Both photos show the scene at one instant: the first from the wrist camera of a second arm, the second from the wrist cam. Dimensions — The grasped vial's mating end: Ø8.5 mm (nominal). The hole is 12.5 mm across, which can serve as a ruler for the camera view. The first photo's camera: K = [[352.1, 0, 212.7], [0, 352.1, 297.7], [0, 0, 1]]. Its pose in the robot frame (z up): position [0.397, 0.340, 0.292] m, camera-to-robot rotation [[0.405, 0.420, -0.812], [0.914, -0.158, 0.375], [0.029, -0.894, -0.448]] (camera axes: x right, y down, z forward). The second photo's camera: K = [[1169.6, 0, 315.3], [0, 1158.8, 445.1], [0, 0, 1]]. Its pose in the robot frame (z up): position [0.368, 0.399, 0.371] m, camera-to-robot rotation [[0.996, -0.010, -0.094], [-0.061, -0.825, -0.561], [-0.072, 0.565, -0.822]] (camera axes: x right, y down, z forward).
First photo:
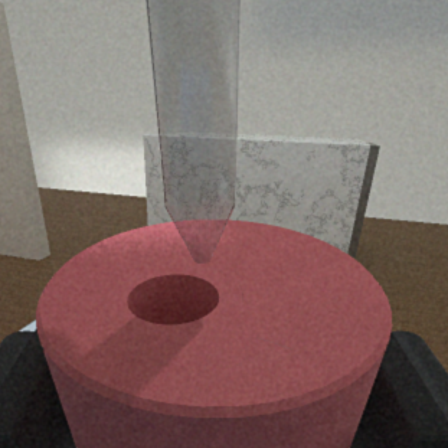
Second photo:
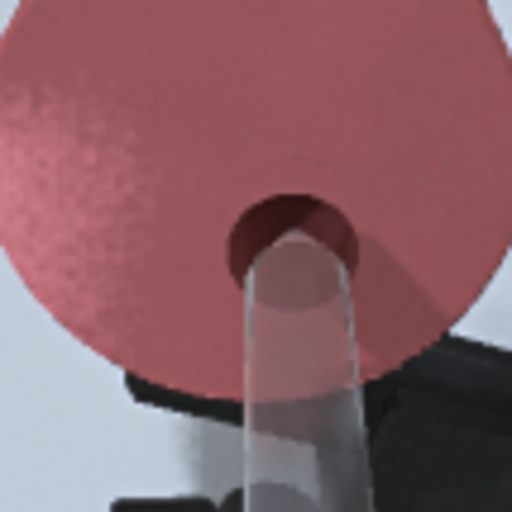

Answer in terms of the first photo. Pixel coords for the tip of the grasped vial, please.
(202, 260)
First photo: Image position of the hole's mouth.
(173, 296)
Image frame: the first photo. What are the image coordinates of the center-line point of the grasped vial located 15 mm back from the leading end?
(198, 136)
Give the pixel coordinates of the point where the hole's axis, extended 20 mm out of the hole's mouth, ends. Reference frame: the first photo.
(163, 137)
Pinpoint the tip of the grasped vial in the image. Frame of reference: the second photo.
(295, 240)
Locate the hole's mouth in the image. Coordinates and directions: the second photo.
(293, 254)
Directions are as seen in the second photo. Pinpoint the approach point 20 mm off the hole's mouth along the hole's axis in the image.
(296, 374)
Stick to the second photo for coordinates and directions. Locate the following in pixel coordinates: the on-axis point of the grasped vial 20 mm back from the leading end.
(301, 372)
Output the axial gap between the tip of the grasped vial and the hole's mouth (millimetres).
5
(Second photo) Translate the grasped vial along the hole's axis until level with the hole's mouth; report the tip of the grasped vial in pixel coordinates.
(294, 214)
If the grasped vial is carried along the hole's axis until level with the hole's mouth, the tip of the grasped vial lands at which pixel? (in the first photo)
(202, 292)
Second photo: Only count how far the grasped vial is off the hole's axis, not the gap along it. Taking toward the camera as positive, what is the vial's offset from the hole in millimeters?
4 mm
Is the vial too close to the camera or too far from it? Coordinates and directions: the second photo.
Too close
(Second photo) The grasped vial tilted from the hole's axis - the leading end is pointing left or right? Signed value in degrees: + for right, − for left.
-0.5
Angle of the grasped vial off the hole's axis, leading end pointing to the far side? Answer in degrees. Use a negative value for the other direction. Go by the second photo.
-1.4
